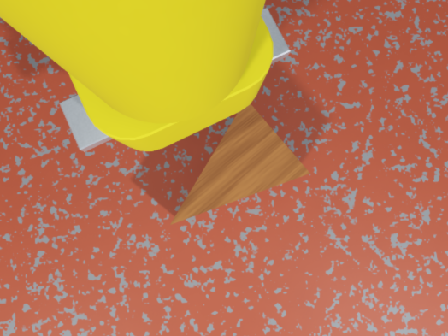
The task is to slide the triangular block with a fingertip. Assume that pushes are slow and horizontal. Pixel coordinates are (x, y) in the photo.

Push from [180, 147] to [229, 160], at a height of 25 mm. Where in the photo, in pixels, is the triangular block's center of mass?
[239, 167]

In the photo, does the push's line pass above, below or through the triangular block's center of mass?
Through it

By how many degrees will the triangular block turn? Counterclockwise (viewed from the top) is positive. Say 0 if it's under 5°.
0
